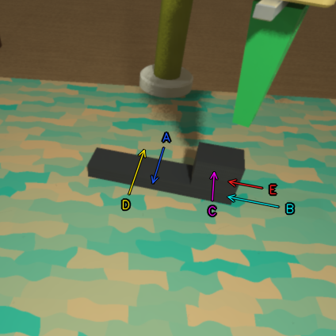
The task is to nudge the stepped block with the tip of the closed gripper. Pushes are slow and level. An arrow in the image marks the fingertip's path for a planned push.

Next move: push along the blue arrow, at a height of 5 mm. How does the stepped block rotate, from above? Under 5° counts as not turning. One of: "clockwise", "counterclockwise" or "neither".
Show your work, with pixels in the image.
The push goes from [163, 147] to [152, 182].
In the image, it goes mostly down.
The center of mass is at [179, 172]. Projected to the push's height, it's at [177, 180].
The push's line passes left of the center of mass.
Pushing down, left of the center of mass, turns it counterclockwise.
Answer: counterclockwise
